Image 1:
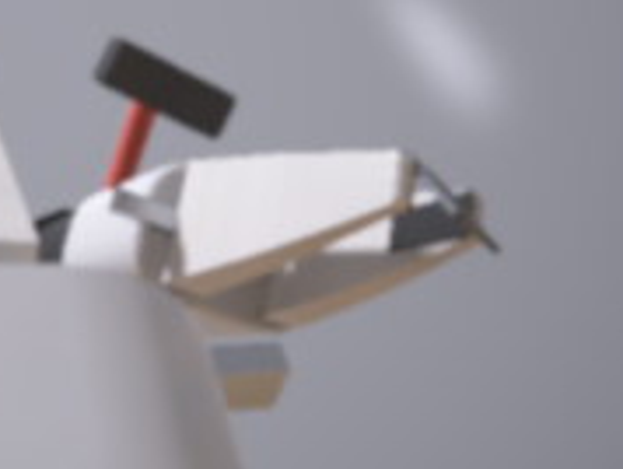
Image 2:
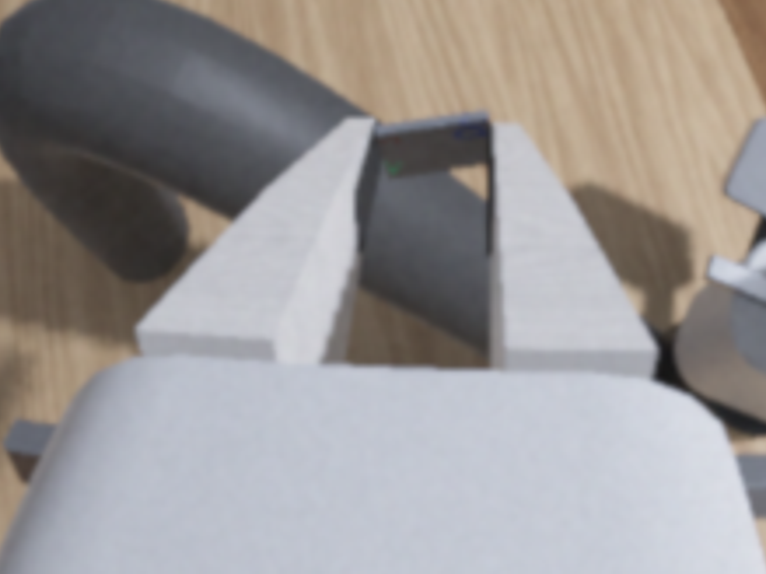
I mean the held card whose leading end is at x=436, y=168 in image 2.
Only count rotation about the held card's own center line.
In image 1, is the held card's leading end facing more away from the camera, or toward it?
Toward

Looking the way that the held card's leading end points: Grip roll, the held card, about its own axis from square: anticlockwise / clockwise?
Anticlockwise
